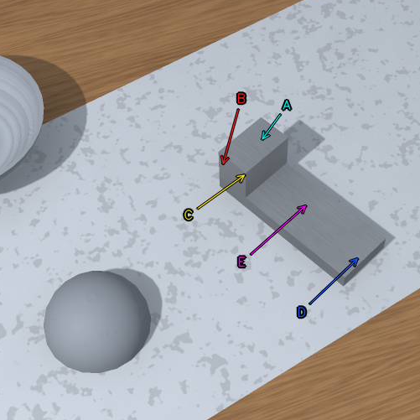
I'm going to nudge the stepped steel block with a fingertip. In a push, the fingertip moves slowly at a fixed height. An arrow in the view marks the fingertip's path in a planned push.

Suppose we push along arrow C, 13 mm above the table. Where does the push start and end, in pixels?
From (197, 208) to (244, 175)

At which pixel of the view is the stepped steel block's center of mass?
(283, 192)

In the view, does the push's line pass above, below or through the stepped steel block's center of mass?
Above it

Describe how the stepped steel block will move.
It slides, and turns clockwise by about 30° (seen from above).
